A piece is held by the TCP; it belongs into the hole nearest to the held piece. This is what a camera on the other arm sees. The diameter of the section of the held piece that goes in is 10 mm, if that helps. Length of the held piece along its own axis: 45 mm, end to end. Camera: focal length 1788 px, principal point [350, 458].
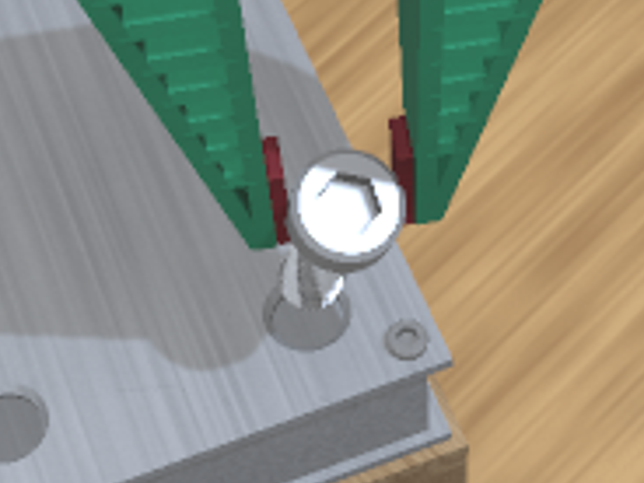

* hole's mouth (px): [307, 312]
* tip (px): [308, 280]
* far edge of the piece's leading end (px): [306, 250]
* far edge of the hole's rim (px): [303, 281]
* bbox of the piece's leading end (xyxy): [278, 250, 338, 310]
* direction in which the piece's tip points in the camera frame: [-0.14, 0.13, 0.98]
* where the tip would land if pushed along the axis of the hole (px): [312, 306]
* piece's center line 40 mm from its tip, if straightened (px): [288, 129]
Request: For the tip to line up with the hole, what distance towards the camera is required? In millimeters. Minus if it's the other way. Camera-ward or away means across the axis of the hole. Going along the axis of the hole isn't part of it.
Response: 0.9
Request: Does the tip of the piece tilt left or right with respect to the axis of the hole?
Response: left
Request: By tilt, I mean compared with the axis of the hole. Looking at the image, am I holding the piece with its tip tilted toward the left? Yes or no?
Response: Yes
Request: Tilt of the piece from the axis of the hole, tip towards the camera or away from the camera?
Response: away
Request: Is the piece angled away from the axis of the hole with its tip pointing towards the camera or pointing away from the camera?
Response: away
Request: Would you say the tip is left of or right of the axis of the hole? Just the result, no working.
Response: right
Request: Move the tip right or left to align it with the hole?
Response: left
